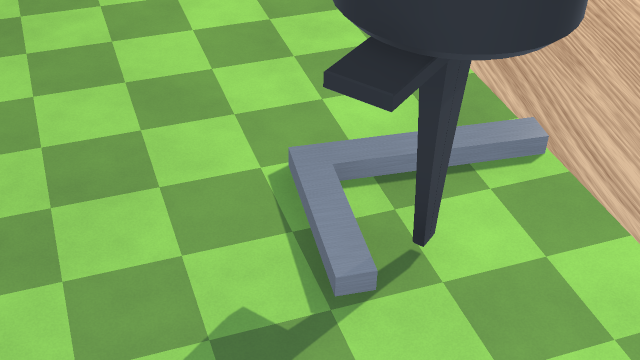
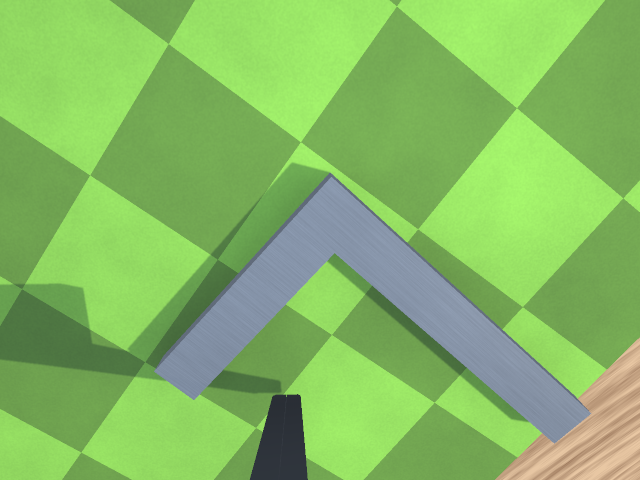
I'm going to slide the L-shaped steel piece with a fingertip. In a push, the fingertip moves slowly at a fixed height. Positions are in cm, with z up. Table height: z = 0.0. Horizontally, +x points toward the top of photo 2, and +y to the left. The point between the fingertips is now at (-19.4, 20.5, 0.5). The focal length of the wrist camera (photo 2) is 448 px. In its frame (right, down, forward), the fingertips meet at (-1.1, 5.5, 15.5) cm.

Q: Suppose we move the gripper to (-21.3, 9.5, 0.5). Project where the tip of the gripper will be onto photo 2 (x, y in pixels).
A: (591, 442)

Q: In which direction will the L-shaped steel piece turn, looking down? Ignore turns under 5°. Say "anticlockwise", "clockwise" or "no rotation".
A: no rotation
